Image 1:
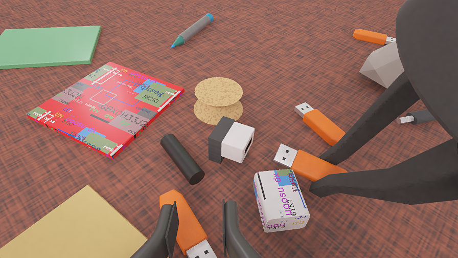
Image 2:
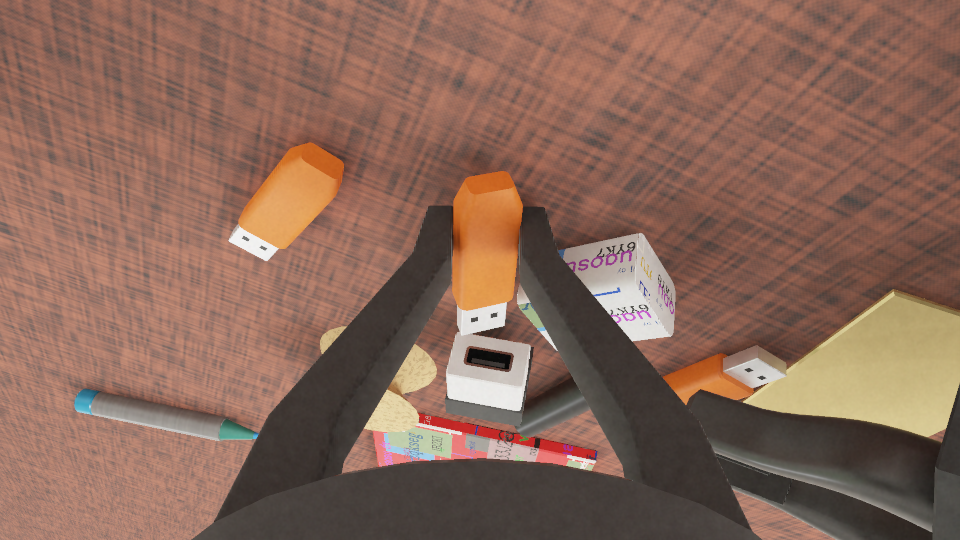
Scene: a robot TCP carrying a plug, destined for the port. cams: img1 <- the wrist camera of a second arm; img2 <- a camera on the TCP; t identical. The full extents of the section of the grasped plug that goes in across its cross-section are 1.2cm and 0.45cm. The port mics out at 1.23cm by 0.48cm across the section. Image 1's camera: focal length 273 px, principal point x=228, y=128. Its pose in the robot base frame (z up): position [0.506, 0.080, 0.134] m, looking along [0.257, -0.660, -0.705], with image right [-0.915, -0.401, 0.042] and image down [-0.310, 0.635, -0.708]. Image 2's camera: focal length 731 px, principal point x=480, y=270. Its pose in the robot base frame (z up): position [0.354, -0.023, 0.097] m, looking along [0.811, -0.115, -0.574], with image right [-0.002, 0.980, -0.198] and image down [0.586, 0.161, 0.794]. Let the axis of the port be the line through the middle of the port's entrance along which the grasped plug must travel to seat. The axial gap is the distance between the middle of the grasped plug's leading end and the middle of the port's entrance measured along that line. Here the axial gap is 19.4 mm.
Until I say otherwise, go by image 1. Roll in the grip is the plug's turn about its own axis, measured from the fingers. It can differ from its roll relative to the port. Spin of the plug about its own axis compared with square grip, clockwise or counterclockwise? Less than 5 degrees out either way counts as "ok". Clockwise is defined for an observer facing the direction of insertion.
Counterclockwise
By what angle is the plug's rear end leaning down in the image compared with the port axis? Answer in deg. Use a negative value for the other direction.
+5.5
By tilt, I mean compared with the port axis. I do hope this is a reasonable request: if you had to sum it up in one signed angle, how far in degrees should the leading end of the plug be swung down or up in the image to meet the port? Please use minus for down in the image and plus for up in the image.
-5.5°
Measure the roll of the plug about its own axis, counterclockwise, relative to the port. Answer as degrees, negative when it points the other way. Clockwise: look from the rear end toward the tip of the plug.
+29.1
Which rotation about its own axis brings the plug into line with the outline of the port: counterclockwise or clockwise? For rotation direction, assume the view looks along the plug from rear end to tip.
Clockwise
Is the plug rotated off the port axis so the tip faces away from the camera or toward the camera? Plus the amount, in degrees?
Toward, 5.3 degrees
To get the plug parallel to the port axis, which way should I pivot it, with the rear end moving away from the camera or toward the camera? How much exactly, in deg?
Toward, 5.3 degrees
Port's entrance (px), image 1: x=248, y=145
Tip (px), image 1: x=277, y=152
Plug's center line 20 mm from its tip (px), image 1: x=305, y=165
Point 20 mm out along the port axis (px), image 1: x=276, y=155
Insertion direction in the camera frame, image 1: [-0.92, -0.31, 0.26]
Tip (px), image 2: x=480, y=324
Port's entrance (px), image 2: x=488, y=358
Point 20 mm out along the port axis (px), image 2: x=489, y=321
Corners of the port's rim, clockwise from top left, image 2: x=469, y=347, x=511, y=355, x=508, y=370, x=465, y=362
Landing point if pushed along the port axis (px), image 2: x=480, y=360
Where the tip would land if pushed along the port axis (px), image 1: x=249, y=142
